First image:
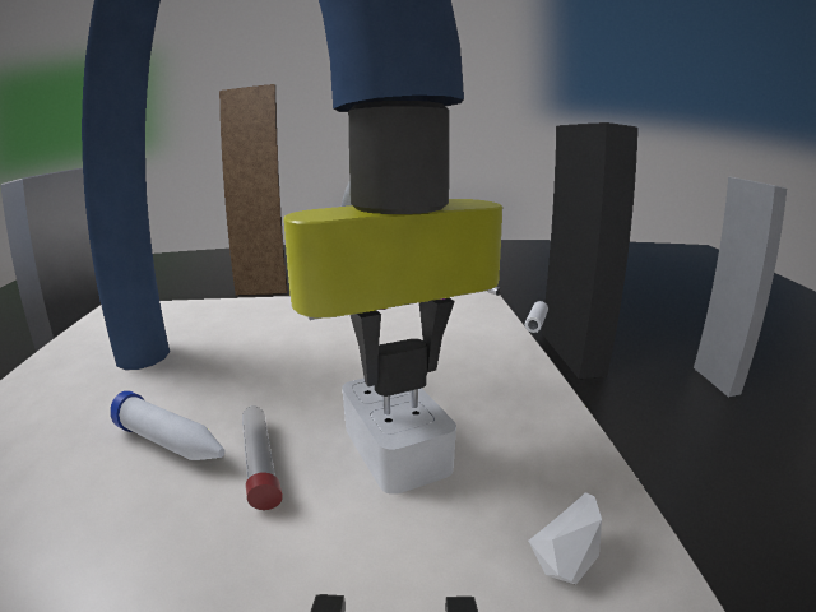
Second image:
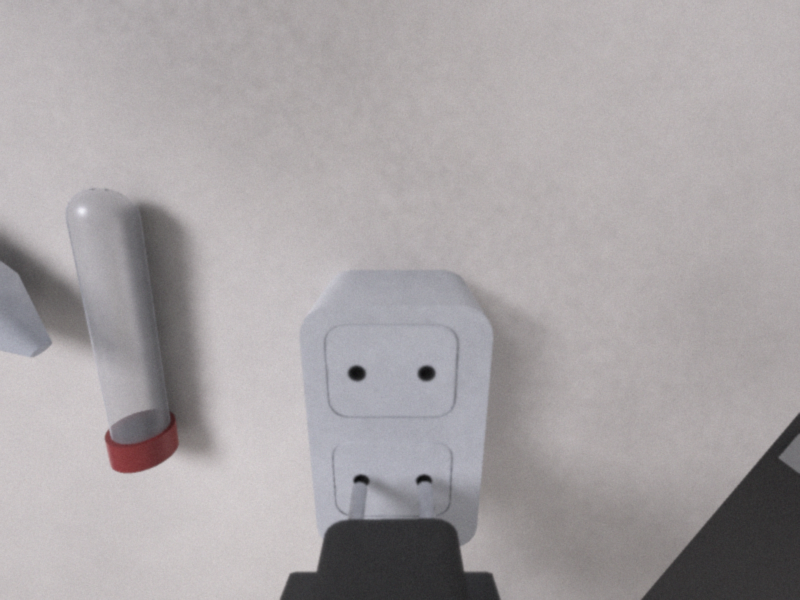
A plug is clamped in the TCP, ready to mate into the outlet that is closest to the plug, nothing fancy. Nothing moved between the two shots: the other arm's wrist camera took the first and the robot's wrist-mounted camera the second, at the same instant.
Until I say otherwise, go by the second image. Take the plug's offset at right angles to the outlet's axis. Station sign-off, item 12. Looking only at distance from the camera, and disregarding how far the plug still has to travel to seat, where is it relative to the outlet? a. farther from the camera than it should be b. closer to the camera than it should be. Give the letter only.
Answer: b
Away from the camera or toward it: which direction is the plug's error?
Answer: Toward the camera.
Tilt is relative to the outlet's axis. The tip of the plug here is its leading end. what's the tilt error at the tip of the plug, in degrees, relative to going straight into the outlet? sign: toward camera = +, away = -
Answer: -2°
